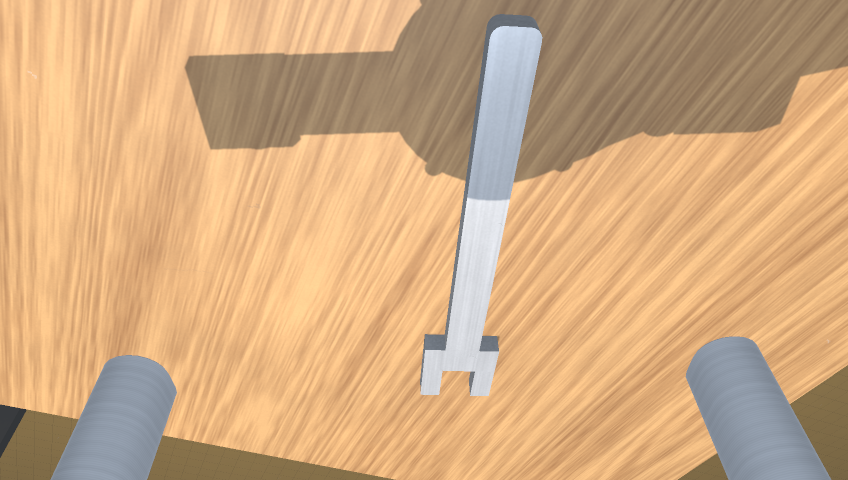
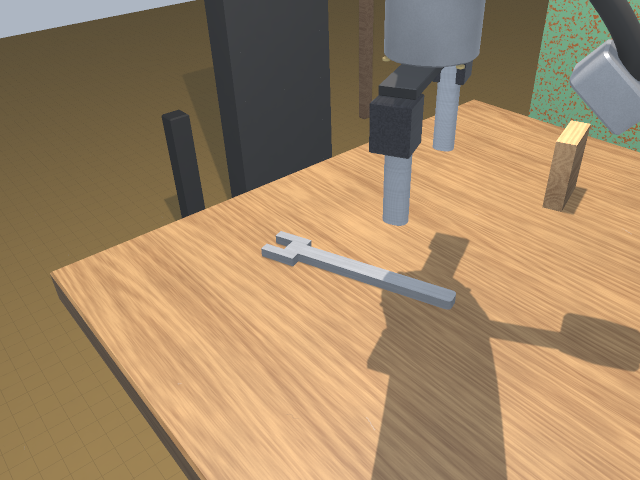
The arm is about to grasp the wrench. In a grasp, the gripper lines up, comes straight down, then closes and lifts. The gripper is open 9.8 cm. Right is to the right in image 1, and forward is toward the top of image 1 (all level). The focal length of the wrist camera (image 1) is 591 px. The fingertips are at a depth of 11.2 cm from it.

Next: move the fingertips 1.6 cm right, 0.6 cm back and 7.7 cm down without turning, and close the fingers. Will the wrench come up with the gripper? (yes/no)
yes

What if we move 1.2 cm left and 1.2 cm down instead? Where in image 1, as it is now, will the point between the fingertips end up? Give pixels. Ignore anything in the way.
[368, 323]
